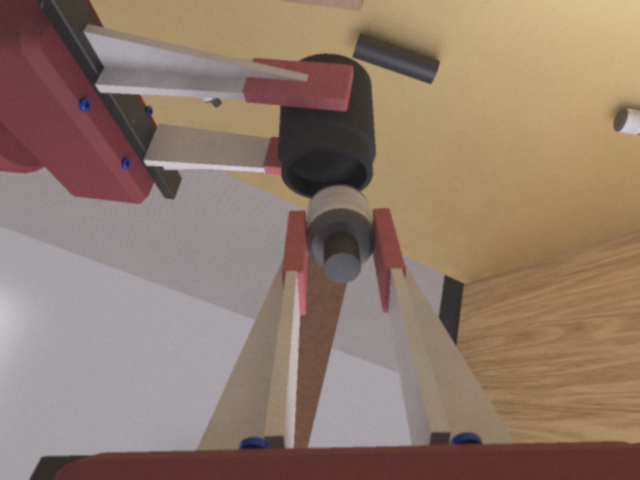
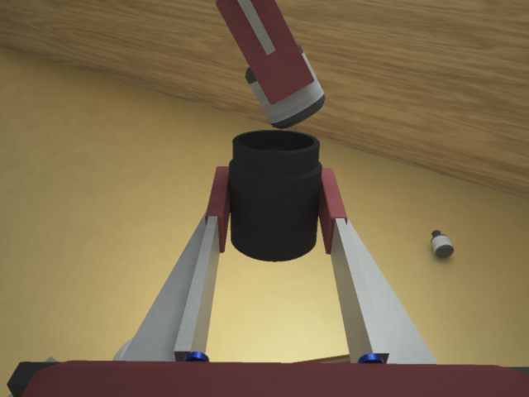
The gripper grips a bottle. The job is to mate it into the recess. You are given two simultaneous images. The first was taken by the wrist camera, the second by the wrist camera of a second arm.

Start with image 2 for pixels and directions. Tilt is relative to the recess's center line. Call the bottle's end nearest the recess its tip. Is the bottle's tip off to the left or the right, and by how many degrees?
The right, 30°
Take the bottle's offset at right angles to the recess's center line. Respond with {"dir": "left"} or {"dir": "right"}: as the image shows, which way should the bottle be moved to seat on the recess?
{"dir": "left"}
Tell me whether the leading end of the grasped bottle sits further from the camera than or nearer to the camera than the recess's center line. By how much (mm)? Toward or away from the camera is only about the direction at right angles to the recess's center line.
4.2 mm further
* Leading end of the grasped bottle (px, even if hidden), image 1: (338, 209)
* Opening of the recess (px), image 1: (327, 176)
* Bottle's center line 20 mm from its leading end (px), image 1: (340, 238)
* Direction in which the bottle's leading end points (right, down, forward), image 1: [-0.01, -0.52, 0.85]
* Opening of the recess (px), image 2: (276, 139)
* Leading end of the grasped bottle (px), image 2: (300, 116)
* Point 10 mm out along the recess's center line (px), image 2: (276, 113)
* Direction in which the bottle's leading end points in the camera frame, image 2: [0.49, 0.81, 0.32]
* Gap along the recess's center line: 8.3 mm
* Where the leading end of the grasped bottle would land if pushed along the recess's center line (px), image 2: (299, 137)
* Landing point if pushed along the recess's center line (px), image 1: (337, 190)
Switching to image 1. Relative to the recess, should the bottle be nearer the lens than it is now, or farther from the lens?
Nearer
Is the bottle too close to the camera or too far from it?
Too far
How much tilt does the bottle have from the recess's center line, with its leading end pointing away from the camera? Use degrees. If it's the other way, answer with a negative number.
30
